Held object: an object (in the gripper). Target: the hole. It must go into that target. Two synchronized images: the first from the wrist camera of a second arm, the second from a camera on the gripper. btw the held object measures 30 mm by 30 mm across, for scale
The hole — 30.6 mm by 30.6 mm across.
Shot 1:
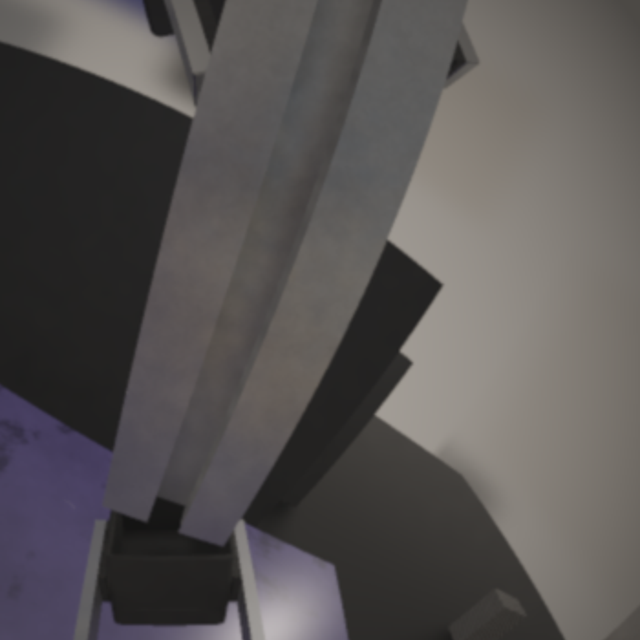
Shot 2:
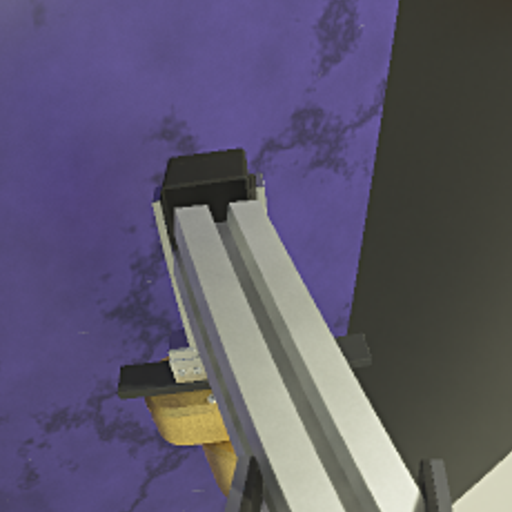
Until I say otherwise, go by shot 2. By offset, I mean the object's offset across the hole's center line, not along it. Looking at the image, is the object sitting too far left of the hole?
No
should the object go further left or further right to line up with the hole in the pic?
further left
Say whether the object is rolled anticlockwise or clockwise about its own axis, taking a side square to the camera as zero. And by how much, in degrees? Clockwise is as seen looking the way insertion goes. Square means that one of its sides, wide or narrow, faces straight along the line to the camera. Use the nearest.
clockwise, 20.7°
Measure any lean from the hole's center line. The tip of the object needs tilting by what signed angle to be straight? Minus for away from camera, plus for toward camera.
-11.6°
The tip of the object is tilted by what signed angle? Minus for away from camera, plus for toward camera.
+11.6°
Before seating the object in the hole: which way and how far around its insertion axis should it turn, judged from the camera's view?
counterclockwise 11.7°
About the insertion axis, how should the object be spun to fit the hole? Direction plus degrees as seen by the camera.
CCW 11.7°
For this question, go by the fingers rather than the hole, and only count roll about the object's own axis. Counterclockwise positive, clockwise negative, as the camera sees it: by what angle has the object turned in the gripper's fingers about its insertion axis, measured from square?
-14.5°
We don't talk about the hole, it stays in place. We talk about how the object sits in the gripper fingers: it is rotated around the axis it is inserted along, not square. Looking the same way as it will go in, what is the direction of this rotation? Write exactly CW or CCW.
CW
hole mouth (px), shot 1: (169, 515)
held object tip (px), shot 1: (176, 481)
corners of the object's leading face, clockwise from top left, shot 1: (137, 426), (237, 460), (223, 546), (102, 506)
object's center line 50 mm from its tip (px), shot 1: (240, 312)
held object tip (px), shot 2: (214, 237)
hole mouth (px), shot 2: (209, 220)
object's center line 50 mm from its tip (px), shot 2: (259, 345)
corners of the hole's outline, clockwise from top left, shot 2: (163, 189), (245, 178), (254, 249), (178, 259)
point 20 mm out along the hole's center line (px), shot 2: (209, 248)
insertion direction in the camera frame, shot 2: [-0.20, -0.55, 0.81]
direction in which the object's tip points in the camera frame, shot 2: [-0.42, -0.69, 0.59]
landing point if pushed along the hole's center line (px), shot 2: (214, 221)
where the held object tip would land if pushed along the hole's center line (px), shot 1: (176, 516)
